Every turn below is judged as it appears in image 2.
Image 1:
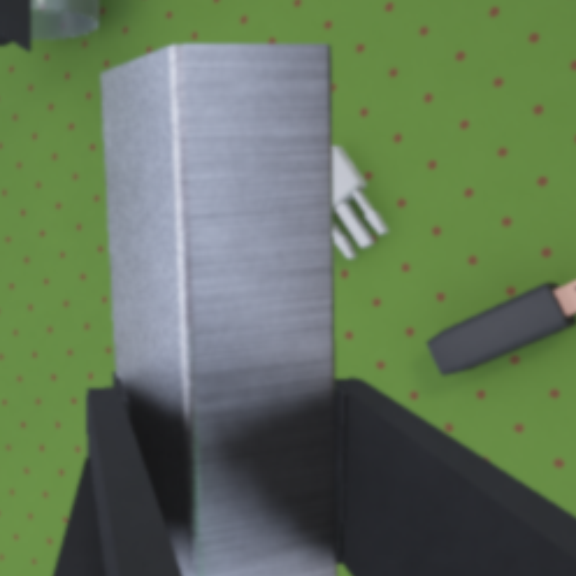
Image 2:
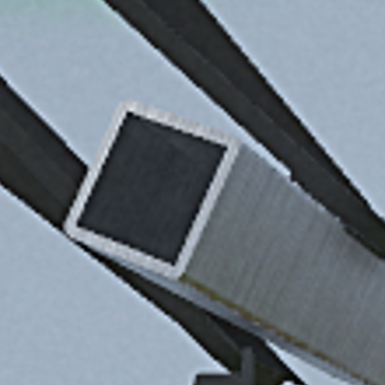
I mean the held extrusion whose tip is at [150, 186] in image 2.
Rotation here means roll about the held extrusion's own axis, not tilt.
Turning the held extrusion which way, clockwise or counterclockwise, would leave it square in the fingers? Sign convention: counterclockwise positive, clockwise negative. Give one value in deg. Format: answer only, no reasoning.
-19.8
